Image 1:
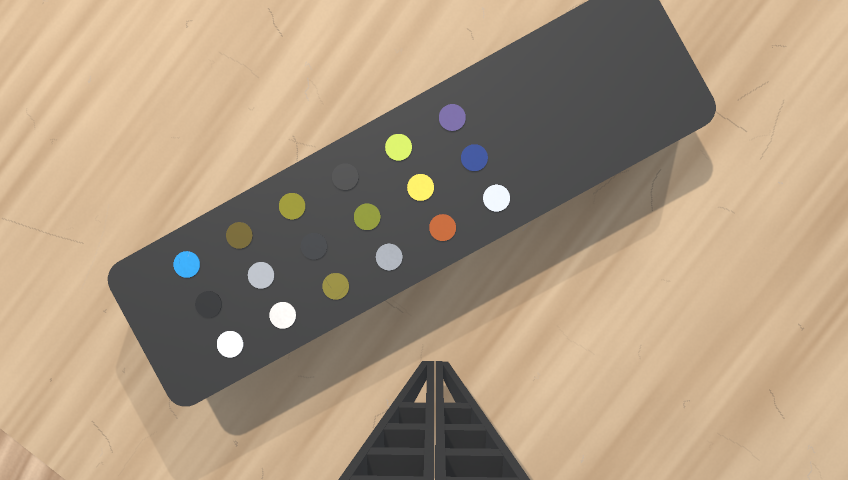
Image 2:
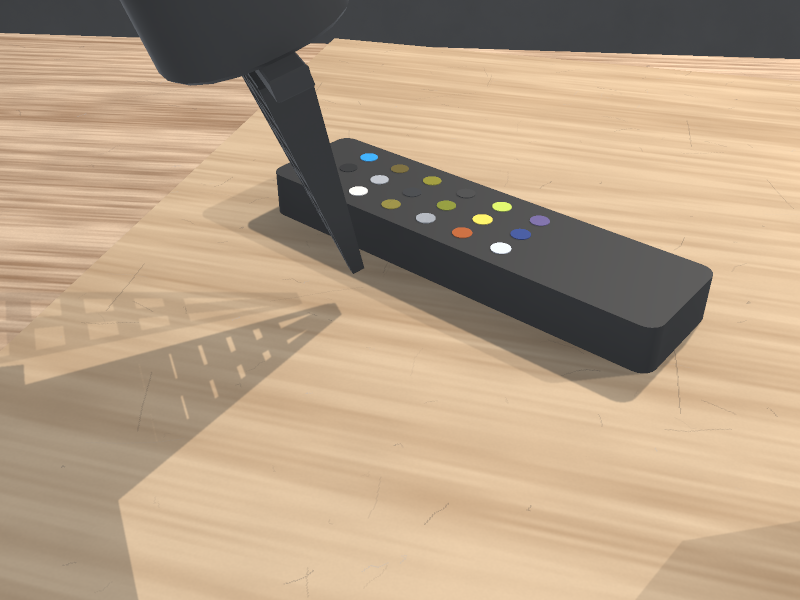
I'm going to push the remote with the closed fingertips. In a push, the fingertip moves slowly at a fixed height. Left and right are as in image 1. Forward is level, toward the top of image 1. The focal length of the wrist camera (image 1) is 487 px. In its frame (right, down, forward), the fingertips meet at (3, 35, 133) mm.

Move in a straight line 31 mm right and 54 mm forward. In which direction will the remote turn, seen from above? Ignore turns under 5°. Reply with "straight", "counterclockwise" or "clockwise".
counterclockwise

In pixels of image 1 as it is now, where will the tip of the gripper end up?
(550, 169)

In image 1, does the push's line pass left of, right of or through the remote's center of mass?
Right of it

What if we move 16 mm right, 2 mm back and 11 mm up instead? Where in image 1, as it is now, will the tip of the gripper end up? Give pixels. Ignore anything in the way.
(499, 389)

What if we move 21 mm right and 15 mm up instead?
(520, 384)
